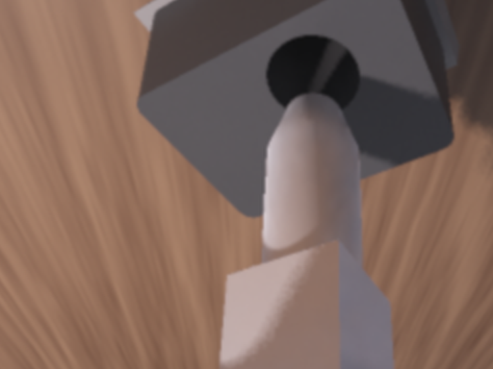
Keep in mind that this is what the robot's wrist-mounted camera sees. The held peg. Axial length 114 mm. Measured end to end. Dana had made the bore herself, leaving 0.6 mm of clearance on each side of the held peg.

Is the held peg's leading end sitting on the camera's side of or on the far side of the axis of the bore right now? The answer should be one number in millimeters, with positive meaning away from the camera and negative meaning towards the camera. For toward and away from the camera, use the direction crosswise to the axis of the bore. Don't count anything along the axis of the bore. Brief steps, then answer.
Tip at [314, 117], bore at [313, 79]
Gap along the axis ≈ 7.3 mm
Pushed straight in, it lands at [314, 100]
Its miss has a component of 21.5 px away from the camera
Scale that way ≈ 2.75 px/mm
Offset = 21.5 / 2.75 = 7.8 mm
So: 7.8
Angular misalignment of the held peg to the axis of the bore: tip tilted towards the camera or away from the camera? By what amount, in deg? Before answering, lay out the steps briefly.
If it were straight, the held peg would be seen about 42° from end-on
It's seen about 42° from end-on
Its rear end leans 42 - 42 = 0°
So: 0°
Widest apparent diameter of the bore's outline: 94 px
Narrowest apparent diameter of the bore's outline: 83 px
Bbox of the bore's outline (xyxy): [266, 34, 360, 117]
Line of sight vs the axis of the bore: 39°
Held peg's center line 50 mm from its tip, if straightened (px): [312, 248]
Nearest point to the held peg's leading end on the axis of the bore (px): [313, 96]
